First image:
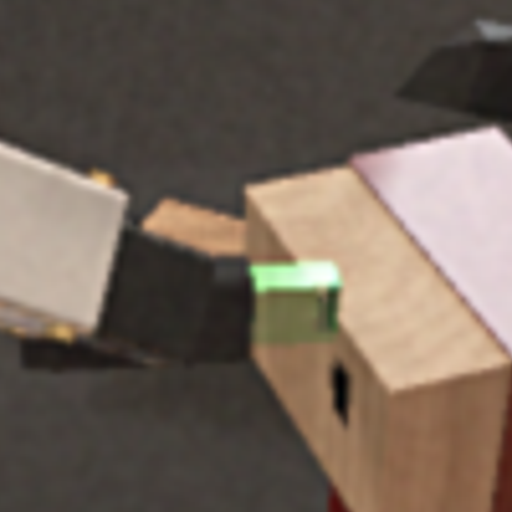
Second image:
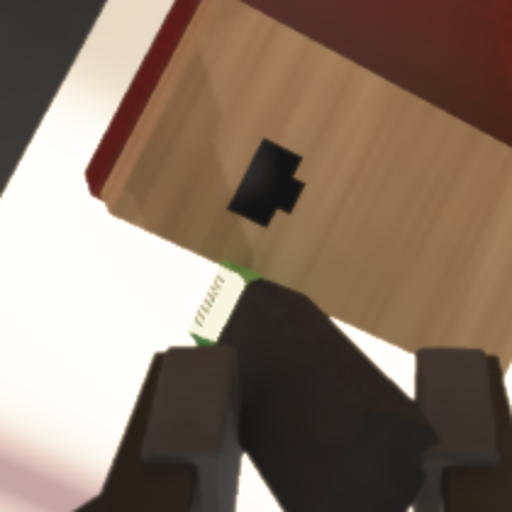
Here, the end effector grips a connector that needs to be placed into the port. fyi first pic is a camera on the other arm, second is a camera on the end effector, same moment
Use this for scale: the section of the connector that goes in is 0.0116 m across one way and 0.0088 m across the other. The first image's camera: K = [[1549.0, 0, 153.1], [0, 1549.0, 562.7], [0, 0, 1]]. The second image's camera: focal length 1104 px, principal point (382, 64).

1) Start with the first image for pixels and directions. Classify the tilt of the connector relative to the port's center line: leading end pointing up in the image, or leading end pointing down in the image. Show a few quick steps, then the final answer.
Leading end at (335, 302)
20 mm back along its center line: (219, 309)
If it were straight, that would be at (224, 327)
The difference has a component of 19.2 px up in the image
At about 5.98 px/mm, that's 19.2 / 5.98 = 3.2 mm
Its rear end leans asin(3.2 / 20) = 9° that way, so its leading end points down in the image
=> down
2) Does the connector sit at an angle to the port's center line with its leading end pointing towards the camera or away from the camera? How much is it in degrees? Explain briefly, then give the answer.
If it were straight, the connector would be seen about 70° from end-on
It's seen about 77° from end-on
Its rear end leans 77 - 70 = 7° away from the camera, so its leading end points towards the camera
=> towards, 7 deg
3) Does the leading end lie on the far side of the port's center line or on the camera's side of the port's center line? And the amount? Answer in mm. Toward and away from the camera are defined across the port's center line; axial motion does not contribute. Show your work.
The first image: leading end at (335, 302), port at (342, 393)
The second image: leading end at (224, 301), port at (265, 183)
Let g be the gap along the axis, d the offset away from the first image's camera, and s the offset downward in the first image
s ≈ -15.5 mm
In the first image it looks -2.2 mm out along the axis: 0.94 g + 0.34 d + 0.01 s = -2.2
In the second image it looks 17.7 mm across the axis (down is positive): -0.72 d - 0.69 s = 17.7
Solving: g = 1.3 mm, d = -9.7 mm
=> camera's side, 9.7 mm
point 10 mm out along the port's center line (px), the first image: (289, 405)
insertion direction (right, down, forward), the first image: [0.95, -0.24, 0.20]
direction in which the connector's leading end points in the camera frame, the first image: [0.99, -0.07, 0.11]
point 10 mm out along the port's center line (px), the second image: (279, 192)
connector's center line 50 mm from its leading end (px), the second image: (360, 468)
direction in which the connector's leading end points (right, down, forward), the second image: [-0.42, -0.16, 0.89]
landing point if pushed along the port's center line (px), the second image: (222, 299)
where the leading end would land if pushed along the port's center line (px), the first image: (341, 301)
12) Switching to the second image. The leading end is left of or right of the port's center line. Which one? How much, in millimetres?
left, 6.5 mm
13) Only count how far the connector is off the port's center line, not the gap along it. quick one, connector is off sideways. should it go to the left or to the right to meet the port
to the right
